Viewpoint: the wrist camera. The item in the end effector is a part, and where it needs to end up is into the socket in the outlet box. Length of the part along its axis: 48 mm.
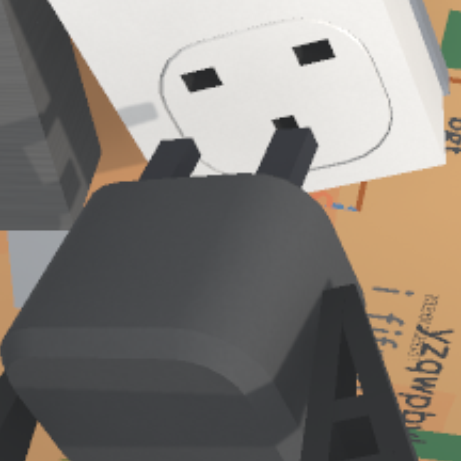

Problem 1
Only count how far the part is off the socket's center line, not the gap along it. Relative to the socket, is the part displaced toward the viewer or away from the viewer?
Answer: Away from the viewer

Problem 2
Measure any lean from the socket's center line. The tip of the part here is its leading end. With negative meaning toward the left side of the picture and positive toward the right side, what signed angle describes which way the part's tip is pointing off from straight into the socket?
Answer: +11°

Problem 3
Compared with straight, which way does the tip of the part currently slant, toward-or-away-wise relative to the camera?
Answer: Toward the camera

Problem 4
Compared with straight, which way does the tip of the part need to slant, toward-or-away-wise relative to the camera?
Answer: Away from the camera

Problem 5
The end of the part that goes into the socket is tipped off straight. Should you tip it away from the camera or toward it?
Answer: away

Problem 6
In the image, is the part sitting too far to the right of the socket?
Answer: No

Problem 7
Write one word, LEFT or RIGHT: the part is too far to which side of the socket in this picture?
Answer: LEFT
